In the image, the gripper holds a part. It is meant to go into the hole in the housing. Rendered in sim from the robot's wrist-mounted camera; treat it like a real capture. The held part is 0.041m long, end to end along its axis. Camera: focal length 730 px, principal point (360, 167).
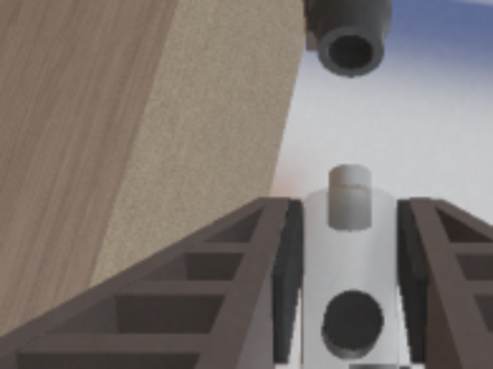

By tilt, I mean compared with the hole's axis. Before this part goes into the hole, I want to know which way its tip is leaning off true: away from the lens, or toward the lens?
Toward the lens

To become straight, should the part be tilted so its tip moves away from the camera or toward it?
It should be tilted so its tip moves away from the camera.

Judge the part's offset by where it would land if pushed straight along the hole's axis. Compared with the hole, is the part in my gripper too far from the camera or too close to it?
It's too far from the camera.

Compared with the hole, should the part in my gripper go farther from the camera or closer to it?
It should go closer to the camera.
